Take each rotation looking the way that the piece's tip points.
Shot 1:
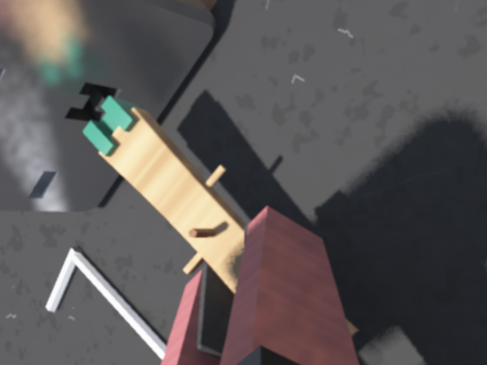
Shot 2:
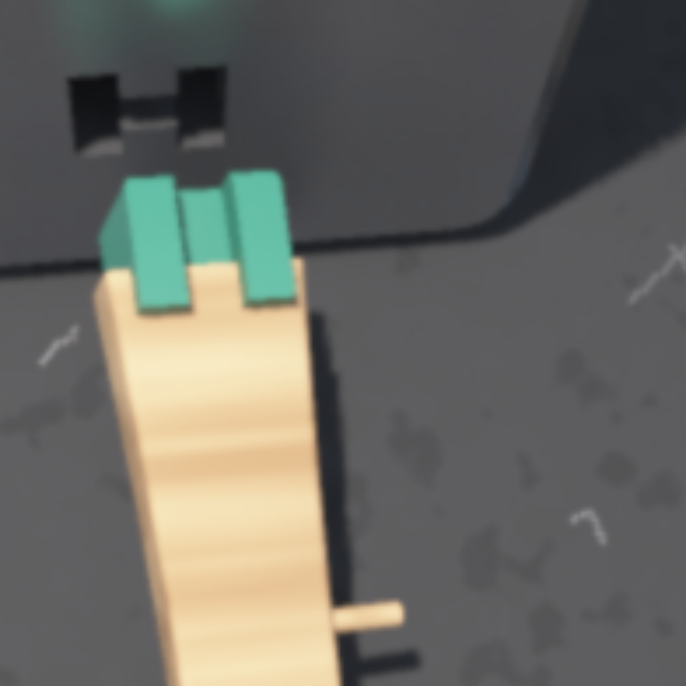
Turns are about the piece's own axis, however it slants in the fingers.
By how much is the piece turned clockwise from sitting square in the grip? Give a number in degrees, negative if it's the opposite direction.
15

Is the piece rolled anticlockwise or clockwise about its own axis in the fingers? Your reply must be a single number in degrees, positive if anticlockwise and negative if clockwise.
-15

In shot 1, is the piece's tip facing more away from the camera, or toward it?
Away
